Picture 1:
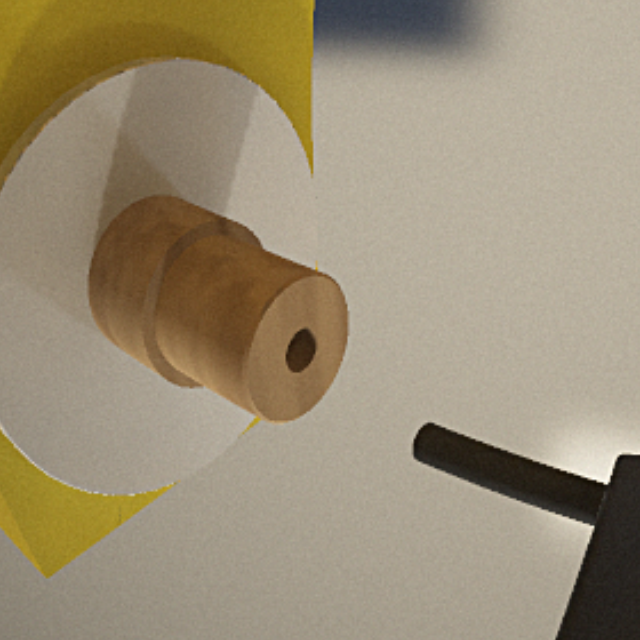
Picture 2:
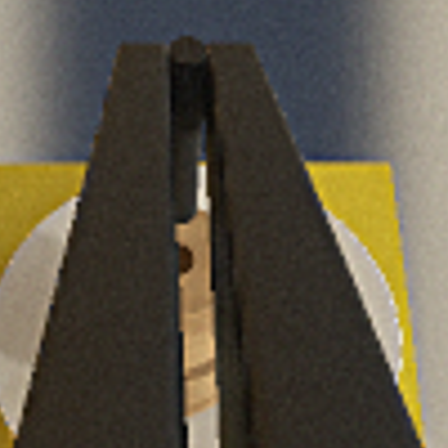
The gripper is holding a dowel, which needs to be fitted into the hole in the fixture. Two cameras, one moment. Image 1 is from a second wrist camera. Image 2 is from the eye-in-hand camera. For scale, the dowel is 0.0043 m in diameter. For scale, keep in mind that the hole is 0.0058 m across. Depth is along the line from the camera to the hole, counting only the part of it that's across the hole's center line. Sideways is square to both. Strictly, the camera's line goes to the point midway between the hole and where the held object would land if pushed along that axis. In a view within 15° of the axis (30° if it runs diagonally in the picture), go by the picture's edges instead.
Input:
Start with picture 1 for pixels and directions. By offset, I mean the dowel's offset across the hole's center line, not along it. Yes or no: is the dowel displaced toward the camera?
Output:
Yes
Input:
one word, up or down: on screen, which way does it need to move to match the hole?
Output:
up
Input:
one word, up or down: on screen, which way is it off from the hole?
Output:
down
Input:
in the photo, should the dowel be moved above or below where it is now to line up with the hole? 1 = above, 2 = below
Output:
1
